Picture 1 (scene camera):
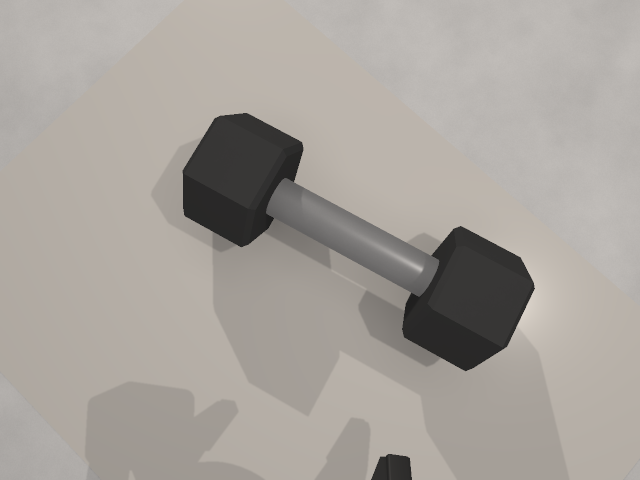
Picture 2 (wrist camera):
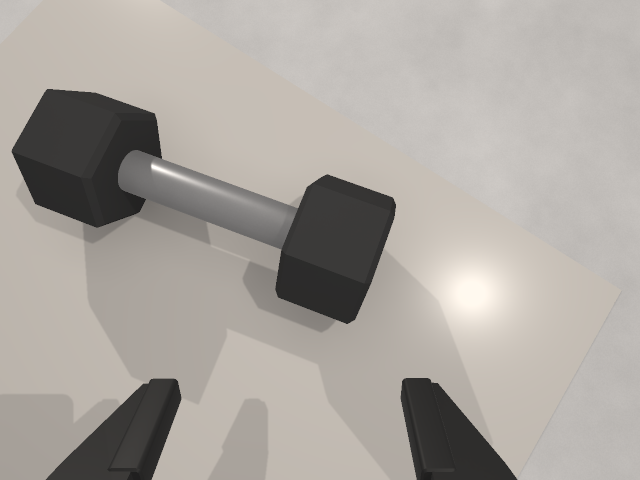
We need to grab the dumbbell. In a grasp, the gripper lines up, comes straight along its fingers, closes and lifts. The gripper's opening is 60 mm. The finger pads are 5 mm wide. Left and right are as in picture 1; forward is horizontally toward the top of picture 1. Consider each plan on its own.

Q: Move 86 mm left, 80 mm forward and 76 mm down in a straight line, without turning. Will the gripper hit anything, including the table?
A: No

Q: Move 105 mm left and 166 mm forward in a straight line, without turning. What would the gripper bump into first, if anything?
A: Nothing

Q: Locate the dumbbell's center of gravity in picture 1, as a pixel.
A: [351, 236]

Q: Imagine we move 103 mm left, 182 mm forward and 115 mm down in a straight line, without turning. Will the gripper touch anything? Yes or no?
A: Yes

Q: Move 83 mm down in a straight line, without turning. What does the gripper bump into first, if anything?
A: Nothing
